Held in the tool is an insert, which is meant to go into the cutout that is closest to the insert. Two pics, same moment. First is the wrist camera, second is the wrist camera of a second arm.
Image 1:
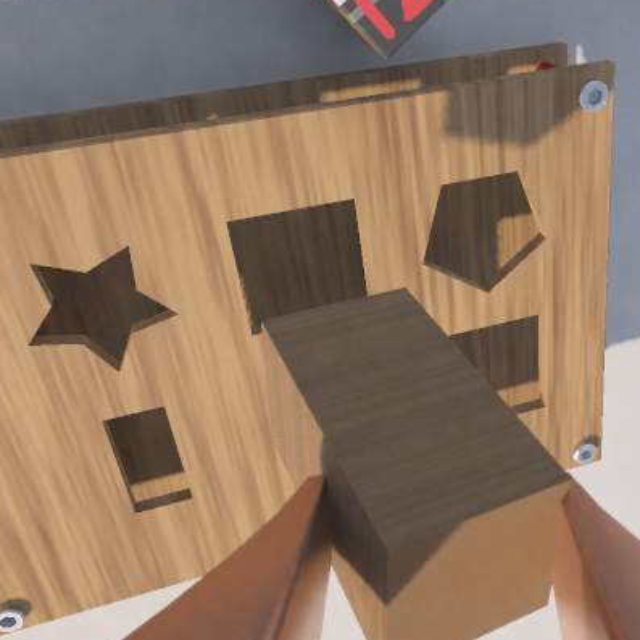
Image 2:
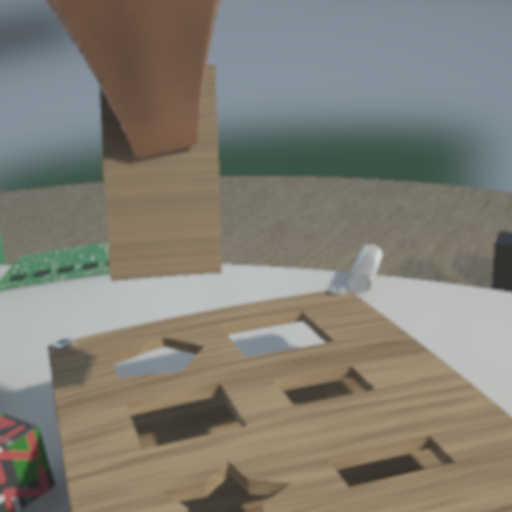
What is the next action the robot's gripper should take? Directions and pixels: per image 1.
Swing the insert's rear end 8° left and 8° to the near side, pivoting on its tip. Twist it 5° counterclockwise, as seen from its rear end. Then push it straight in.
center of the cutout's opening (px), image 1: (303, 268)
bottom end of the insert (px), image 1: (338, 364)
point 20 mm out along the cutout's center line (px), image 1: (320, 315)
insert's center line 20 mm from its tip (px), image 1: (391, 446)
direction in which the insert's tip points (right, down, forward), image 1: [-0.47, -0.49, 0.73]
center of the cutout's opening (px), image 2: (183, 413)
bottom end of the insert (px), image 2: (162, 271)
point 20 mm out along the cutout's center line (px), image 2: (172, 338)
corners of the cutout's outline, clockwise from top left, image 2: (126, 403), (219, 382), (247, 426), (142, 450)
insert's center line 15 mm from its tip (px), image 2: (158, 204)
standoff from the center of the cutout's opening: 36 mm
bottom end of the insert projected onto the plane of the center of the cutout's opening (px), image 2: (182, 414)
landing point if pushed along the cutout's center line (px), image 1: (303, 267)

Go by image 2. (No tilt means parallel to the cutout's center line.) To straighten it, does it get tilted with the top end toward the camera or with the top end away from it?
Top toward
